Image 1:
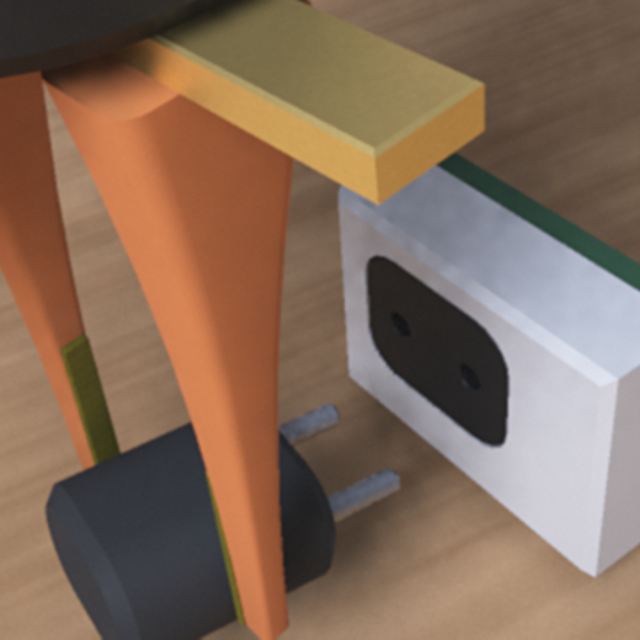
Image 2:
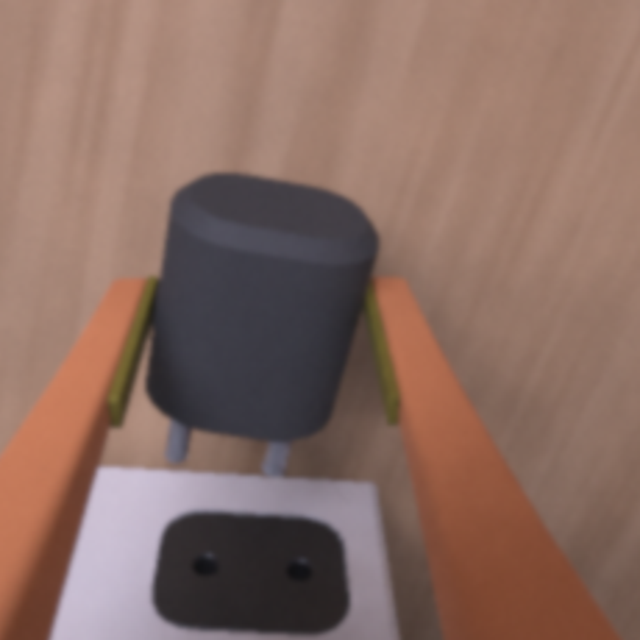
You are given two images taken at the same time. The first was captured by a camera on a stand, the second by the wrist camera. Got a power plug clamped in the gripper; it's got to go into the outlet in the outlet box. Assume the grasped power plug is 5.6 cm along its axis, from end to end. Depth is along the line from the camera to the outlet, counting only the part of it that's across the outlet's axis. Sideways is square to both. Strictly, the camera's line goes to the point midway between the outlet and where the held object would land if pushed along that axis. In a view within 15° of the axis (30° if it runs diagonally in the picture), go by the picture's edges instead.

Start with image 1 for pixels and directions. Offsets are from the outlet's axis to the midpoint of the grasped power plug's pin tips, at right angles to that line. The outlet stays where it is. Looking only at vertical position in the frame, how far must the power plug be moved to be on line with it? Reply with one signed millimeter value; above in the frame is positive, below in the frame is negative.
+7.5 mm
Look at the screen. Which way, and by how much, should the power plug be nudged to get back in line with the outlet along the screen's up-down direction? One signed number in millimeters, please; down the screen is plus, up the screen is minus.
-7.5 mm
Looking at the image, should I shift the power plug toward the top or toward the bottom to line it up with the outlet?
Shift it toward the top of the image.
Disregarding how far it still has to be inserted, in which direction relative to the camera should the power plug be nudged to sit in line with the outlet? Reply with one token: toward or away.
away
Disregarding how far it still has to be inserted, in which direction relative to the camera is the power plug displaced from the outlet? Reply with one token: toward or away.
toward
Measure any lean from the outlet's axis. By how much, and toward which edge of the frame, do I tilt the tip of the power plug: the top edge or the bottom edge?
6.4° toward the top edge
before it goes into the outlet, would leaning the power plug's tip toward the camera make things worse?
yes
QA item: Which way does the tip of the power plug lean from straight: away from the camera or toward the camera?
The tip leans 1.5° toward the camera.
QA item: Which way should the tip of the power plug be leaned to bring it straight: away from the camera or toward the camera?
The tip should be leaned 1.5° away from the camera.
